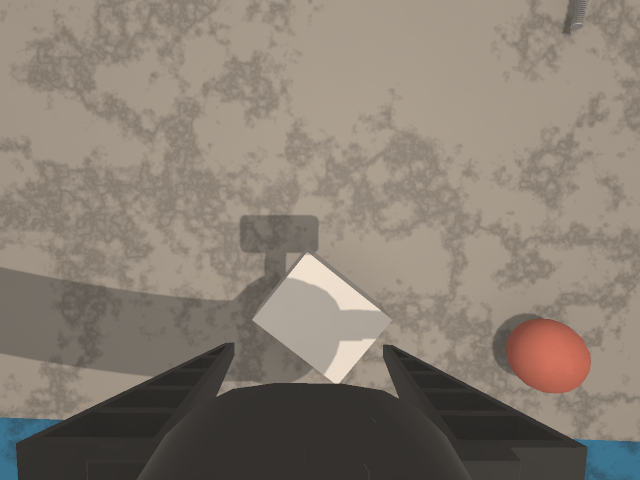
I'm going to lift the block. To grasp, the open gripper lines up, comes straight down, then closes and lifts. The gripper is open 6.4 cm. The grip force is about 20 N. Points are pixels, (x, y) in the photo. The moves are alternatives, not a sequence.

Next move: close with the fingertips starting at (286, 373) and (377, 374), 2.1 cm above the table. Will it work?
No.

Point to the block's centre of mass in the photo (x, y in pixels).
(321, 312)

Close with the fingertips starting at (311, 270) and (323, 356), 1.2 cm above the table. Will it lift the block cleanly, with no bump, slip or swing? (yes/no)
no
